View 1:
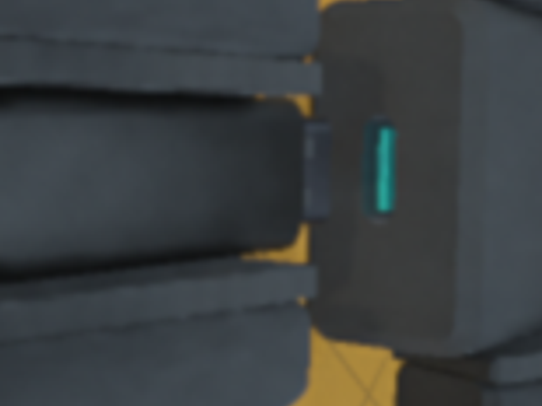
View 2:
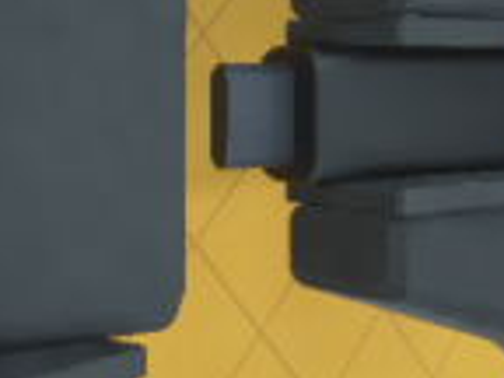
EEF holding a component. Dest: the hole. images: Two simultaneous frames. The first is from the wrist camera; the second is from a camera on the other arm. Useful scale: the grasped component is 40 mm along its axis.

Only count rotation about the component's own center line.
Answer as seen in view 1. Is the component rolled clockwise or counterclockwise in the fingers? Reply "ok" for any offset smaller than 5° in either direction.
ok
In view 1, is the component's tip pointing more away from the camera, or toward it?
Away
